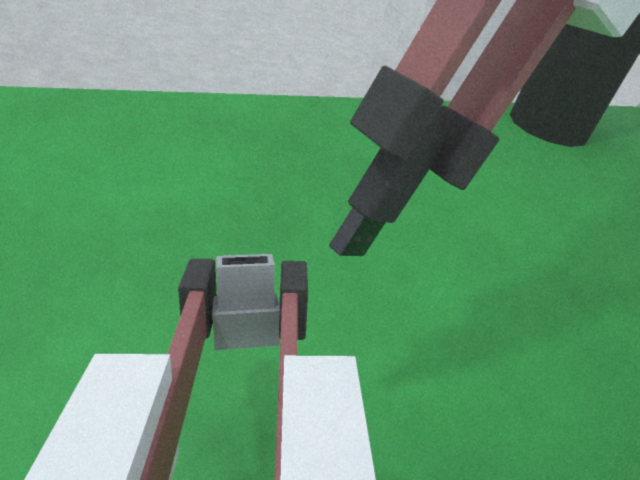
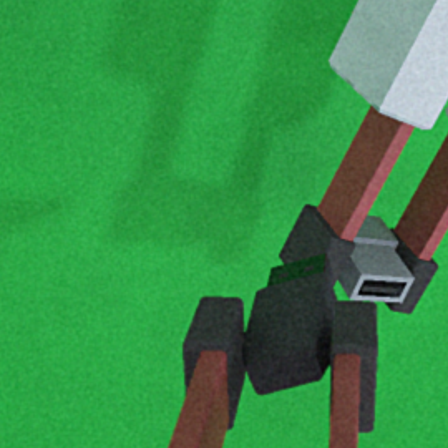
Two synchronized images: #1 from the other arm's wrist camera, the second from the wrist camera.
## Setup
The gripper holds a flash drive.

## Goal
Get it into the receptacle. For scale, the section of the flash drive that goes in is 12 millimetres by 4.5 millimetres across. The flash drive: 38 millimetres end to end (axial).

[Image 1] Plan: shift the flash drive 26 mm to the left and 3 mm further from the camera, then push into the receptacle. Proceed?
Not yet. Tilt the flash drive's tail end 27.7 deg to the left, pivoting on its tip. Twist it 37.9 deg clockwise, as seen from its tail end. Then make that move, and guide it straight in.
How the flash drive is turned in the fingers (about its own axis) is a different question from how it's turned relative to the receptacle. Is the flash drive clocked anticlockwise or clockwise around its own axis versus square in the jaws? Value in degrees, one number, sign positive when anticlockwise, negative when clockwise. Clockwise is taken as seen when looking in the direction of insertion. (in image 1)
18.7
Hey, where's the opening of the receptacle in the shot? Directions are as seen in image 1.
[245, 260]
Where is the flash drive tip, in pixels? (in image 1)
[346, 251]
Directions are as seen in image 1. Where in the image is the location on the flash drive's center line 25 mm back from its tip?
[399, 169]
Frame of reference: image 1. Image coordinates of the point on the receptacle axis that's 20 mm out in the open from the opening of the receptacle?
[243, 187]
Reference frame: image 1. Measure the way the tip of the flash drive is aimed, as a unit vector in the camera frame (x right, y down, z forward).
[-0.50, 0.81, 0.30]
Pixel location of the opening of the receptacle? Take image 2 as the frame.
[382, 288]
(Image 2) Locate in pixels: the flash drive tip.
[301, 269]
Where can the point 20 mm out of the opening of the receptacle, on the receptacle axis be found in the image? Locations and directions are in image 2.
[420, 346]
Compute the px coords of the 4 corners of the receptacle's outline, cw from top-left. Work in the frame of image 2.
[364, 279], [407, 282], [399, 297], [356, 295]
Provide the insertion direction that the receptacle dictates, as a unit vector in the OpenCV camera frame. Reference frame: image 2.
[-0.45, -0.58, 0.68]
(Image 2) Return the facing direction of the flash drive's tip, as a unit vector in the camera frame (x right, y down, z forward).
[-0.06, -0.42, 0.91]
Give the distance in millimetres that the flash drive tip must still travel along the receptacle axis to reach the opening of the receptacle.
5 mm
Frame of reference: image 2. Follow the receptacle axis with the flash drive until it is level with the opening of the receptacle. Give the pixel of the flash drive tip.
[294, 256]
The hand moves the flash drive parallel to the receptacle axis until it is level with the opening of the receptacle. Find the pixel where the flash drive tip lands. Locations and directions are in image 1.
[345, 267]
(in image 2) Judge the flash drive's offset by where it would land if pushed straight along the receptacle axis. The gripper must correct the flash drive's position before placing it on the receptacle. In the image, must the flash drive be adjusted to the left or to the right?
To the right
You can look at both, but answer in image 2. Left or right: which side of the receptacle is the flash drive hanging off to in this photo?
left
